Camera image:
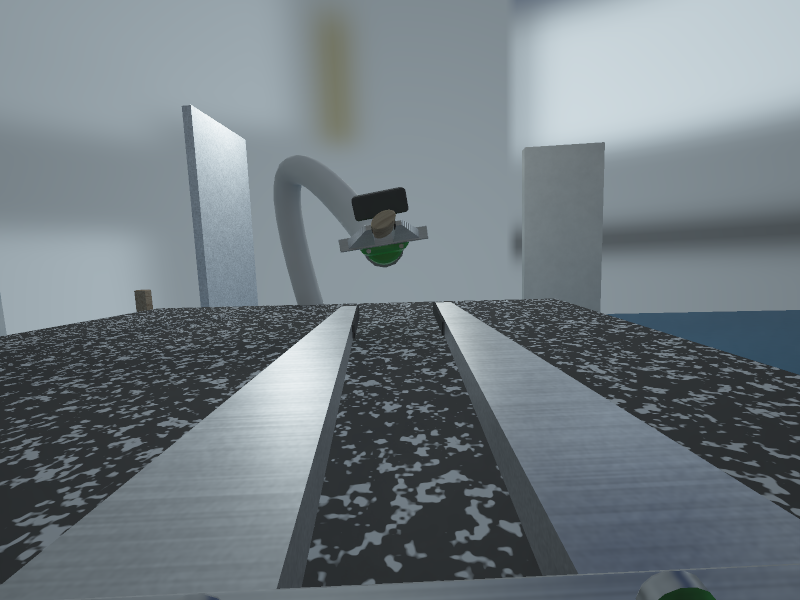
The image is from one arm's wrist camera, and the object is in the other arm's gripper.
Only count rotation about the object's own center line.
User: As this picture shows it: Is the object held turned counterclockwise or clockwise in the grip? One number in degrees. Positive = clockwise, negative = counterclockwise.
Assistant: -23
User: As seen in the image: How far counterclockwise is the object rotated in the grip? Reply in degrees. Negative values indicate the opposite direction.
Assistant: 23
